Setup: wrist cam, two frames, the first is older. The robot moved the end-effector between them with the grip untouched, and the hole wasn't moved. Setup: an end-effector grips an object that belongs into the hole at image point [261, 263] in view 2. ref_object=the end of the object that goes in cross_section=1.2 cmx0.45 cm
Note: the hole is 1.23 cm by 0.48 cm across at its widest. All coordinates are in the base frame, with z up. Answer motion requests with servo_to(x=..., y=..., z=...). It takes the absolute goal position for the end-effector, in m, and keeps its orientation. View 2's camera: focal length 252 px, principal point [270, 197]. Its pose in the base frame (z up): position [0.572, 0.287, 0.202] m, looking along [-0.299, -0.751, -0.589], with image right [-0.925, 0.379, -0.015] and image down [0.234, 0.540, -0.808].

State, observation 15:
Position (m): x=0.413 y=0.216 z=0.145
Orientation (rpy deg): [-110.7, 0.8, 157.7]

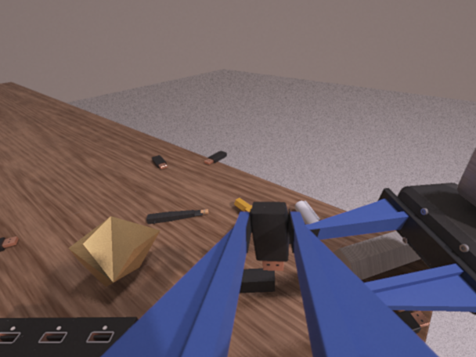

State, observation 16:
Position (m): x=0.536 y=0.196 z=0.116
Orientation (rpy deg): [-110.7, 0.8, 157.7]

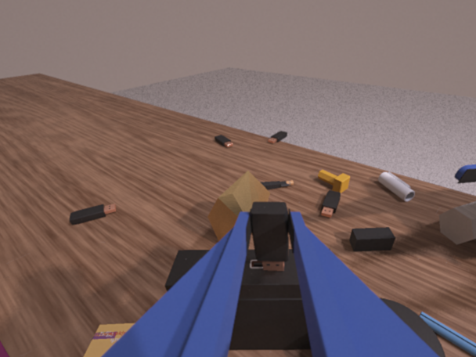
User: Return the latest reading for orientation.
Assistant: [-110.7, 0.8, 157.7]
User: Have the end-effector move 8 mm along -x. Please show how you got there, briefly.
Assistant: Now at x=0.536 y=0.196 z=0.116
Move by x=-0.008 y=0.000 z=0.000
x: 0.536 - 0.008 = 0.528
y: 0.196 + 0.000 = 0.196
z: 0.116 + 0.000 = 0.116
Final answer: servo_to(x=0.528, y=0.196, z=0.116)
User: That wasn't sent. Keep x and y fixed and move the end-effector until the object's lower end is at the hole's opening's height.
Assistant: servo_to(x=0.536, y=0.196, z=0.115)
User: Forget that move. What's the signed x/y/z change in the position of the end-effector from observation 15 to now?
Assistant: x=0.123 y=-0.020 z=-0.029
